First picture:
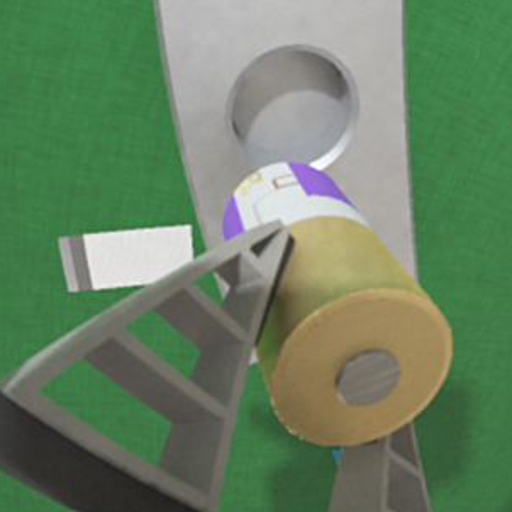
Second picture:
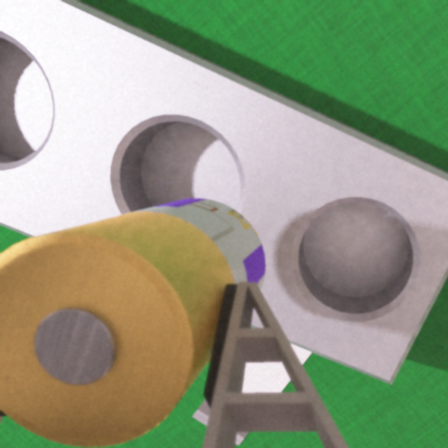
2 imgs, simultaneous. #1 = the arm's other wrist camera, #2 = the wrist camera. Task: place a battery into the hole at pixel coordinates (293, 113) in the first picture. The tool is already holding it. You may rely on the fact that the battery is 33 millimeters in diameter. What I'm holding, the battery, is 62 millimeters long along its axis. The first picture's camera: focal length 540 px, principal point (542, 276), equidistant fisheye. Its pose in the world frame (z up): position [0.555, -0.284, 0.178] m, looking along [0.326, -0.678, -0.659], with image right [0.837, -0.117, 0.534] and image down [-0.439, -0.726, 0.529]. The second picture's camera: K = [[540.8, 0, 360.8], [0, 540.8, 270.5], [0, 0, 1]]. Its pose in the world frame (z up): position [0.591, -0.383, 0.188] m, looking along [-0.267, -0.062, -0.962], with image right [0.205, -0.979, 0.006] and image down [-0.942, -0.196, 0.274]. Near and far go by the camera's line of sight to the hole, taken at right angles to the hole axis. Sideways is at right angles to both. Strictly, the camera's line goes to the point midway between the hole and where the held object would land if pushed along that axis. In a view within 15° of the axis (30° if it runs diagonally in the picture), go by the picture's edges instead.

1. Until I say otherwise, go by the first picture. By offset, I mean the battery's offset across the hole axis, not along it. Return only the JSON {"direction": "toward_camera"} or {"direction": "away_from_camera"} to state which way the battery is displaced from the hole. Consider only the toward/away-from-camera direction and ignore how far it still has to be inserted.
{"direction": "away_from_camera"}

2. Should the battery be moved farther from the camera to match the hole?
No

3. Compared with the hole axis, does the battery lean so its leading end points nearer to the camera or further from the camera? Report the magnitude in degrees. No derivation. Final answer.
further, 1.3 deg

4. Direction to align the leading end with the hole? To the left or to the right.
right

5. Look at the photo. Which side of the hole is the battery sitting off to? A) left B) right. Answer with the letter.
A
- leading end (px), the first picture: (285, 224)
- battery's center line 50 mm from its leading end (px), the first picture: (345, 338)
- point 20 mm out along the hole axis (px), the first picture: (305, 135)
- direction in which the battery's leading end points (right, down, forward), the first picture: [-0.58, -0.48, 0.65]
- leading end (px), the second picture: (201, 262)
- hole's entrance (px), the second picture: (177, 184)
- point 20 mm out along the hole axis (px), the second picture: (153, 193)
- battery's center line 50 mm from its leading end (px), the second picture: (112, 322)
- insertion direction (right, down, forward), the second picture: [-0.01, -0.27, 0.96]
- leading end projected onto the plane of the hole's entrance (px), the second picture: (227, 239)
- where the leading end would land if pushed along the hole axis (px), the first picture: (271, 181)
